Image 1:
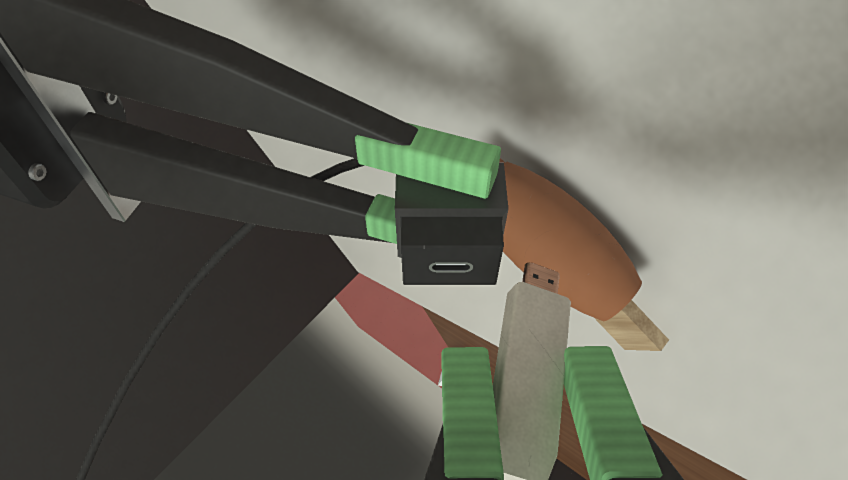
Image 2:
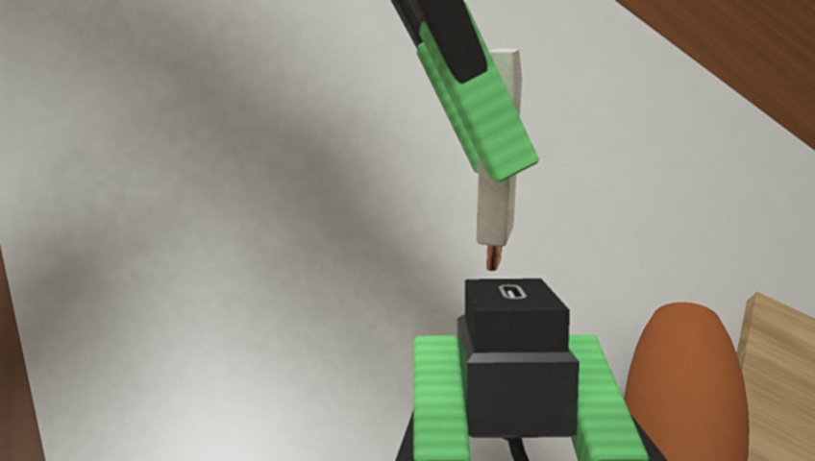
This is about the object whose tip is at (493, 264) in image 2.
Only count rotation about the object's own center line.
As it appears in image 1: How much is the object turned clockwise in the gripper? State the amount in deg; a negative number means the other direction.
18
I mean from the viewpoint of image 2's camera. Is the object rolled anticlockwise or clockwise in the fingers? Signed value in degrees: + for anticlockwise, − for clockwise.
-18
